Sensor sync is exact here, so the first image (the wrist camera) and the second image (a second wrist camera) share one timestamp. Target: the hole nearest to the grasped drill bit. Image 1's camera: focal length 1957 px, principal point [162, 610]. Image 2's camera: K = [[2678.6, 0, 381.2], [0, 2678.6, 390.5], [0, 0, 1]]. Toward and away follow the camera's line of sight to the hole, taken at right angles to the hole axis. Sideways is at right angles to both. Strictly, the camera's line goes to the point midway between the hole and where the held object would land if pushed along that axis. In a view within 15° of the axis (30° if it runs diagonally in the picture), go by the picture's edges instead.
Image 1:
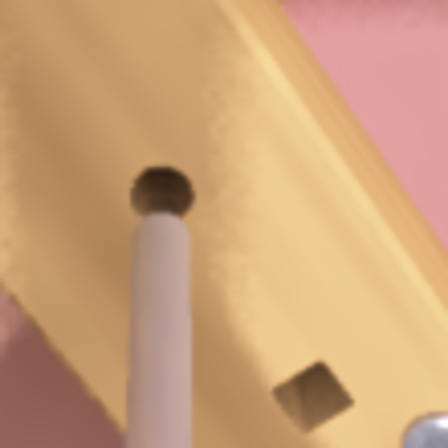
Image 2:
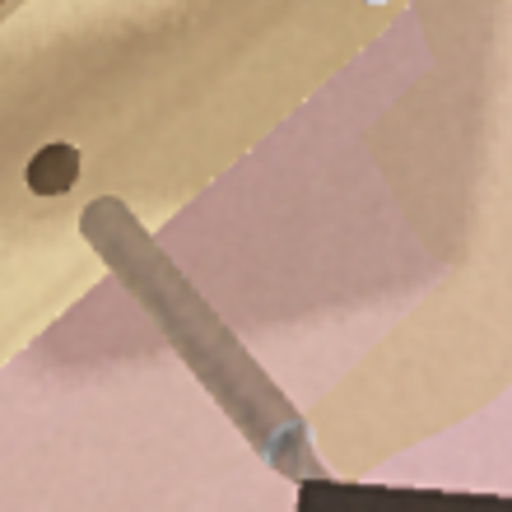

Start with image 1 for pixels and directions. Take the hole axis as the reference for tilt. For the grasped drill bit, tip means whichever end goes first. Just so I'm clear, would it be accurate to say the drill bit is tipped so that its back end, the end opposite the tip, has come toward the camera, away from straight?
No
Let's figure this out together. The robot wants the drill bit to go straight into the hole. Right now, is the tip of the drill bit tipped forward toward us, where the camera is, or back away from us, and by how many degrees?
Forward toward us, 3 degrees.
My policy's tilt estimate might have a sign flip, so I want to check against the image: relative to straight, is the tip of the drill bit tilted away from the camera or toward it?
The tip is tilted toward the camera.
